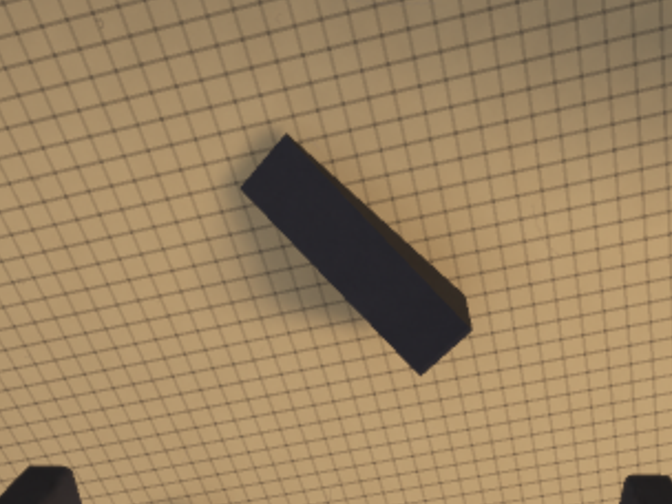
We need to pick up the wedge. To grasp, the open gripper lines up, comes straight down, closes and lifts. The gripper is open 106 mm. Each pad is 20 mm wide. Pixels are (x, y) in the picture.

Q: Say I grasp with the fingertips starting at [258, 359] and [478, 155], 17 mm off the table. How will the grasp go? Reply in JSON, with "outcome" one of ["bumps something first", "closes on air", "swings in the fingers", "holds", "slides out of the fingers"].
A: {"outcome": "holds"}
